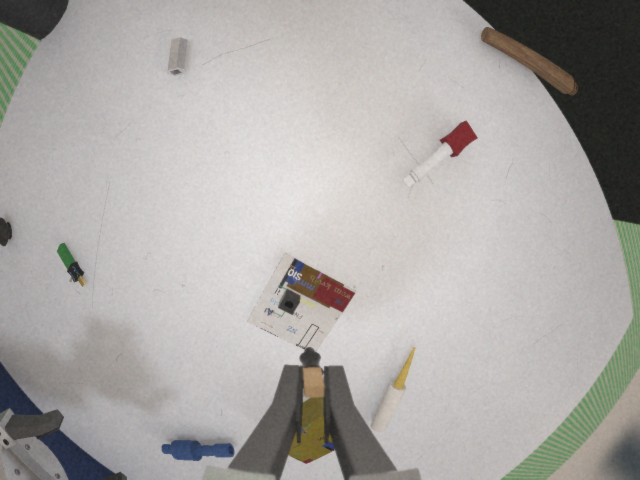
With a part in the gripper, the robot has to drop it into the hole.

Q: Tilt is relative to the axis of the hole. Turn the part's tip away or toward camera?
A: toward
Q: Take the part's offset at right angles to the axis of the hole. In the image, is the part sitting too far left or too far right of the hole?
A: Right
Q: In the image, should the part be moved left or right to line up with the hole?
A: Left
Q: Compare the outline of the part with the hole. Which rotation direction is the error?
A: Counterclockwise
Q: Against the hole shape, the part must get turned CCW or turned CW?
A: CW
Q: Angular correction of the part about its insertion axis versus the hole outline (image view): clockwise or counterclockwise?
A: clockwise
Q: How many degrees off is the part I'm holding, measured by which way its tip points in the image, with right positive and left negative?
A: -2°
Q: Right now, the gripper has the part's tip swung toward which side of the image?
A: Left
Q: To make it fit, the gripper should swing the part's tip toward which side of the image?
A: Right
